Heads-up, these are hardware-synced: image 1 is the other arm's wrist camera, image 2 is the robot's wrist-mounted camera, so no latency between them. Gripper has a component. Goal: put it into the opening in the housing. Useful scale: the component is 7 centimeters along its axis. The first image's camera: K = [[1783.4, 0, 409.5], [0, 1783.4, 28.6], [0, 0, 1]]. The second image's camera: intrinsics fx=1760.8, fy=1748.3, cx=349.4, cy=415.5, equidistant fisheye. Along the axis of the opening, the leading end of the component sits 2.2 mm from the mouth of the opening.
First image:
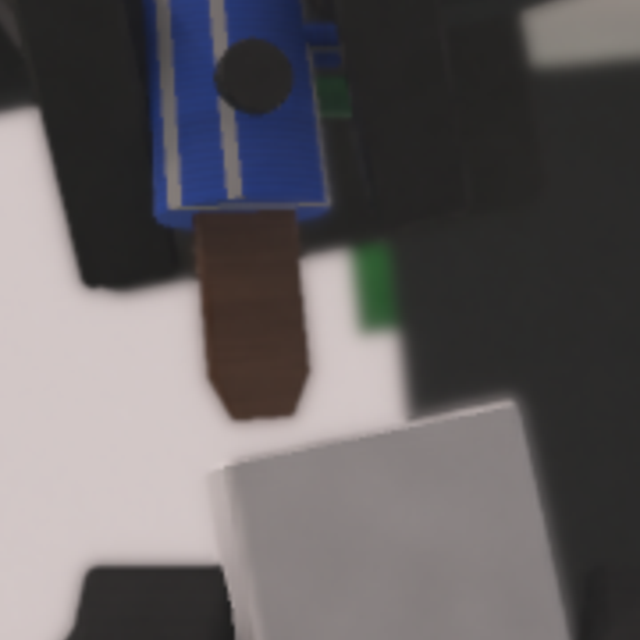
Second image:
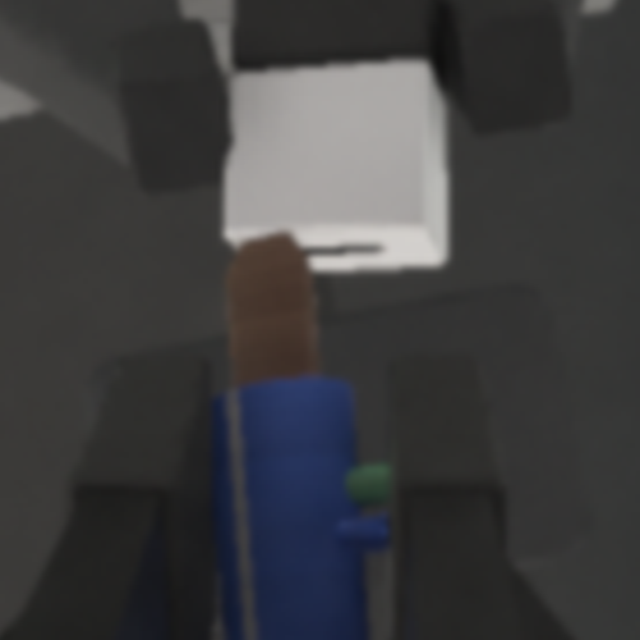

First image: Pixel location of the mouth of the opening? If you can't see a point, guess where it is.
(355, 433)

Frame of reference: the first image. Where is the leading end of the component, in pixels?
(263, 420)

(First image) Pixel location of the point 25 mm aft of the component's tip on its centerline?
(228, 41)

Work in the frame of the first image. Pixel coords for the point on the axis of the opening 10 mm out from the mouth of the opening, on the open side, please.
(320, 260)

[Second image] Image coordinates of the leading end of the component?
(266, 237)

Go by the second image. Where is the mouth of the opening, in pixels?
(337, 250)

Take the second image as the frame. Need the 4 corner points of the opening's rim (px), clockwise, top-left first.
(292, 249), (378, 244), (382, 251), (297, 256)

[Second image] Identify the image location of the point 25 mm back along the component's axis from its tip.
(289, 552)

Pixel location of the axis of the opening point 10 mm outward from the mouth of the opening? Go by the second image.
(336, 366)

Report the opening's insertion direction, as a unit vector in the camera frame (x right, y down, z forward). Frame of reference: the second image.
[0.01, -0.98, 0.22]

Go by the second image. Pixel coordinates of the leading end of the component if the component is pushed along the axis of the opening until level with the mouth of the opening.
(266, 210)

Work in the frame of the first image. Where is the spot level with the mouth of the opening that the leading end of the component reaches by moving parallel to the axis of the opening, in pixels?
(270, 456)

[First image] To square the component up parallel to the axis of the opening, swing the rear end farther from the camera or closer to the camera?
closer

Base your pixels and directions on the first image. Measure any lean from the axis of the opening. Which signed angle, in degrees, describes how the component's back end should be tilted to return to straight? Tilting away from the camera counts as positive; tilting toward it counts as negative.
-5°

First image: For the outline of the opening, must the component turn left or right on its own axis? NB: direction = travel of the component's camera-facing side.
left

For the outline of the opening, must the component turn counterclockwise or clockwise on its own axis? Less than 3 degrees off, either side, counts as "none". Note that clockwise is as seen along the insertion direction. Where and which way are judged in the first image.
clockwise

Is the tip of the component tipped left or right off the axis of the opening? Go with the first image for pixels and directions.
left

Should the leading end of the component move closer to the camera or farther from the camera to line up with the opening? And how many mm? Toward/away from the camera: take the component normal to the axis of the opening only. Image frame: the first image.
closer, 10.2 mm

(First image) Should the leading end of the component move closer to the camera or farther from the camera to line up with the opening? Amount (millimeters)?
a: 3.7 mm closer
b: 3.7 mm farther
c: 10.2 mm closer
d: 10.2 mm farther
c

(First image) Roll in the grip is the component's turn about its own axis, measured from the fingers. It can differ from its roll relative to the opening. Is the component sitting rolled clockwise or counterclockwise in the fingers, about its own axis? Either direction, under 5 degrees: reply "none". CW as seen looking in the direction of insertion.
counterclockwise

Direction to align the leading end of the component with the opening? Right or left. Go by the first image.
right

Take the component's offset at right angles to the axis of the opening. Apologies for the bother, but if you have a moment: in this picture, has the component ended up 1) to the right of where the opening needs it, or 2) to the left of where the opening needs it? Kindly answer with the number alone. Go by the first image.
2

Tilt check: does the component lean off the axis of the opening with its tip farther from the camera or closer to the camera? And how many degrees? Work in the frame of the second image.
farther, 5 degrees

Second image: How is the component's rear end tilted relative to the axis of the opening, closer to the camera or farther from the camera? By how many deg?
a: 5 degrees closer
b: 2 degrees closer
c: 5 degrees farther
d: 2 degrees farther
a
